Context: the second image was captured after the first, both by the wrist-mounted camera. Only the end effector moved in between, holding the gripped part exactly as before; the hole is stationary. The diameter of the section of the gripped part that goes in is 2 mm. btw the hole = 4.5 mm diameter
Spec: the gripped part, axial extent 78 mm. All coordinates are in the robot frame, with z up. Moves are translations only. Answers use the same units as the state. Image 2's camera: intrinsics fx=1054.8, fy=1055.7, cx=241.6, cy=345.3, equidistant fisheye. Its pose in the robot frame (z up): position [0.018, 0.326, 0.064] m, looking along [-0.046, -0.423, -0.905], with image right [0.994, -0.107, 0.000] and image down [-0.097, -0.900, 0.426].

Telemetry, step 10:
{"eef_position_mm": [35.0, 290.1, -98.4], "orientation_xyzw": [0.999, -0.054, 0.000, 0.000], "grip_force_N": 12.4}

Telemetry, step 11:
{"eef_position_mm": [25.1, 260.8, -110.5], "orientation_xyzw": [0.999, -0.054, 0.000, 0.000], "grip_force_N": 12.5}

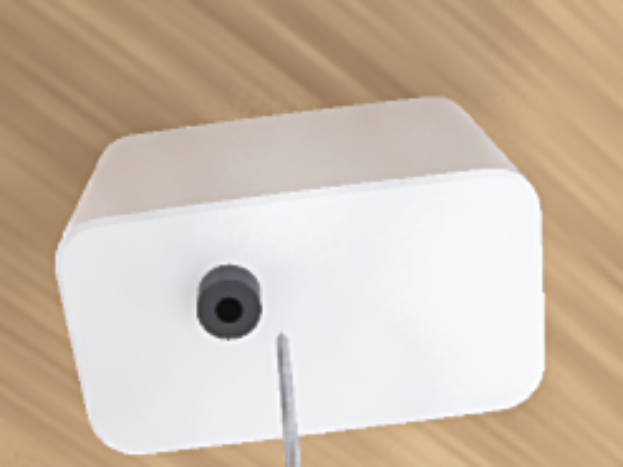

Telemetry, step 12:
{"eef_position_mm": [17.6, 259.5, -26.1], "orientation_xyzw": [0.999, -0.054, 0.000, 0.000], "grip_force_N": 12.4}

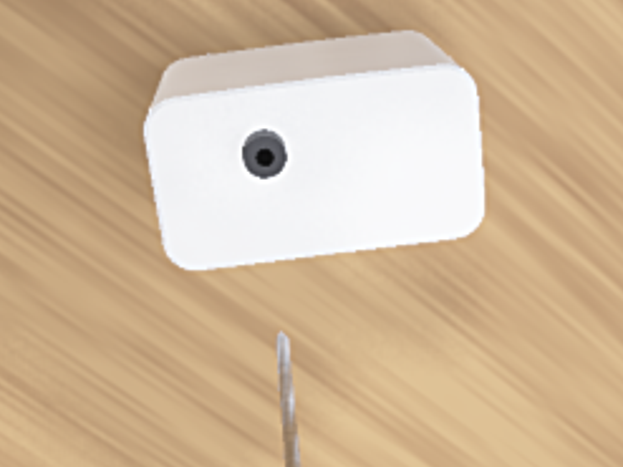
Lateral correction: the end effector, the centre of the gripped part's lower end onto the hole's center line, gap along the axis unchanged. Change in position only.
[-0.3, 4.9, 0.0]
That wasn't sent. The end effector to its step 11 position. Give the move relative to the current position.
[7.5, 1.3, -84.4]
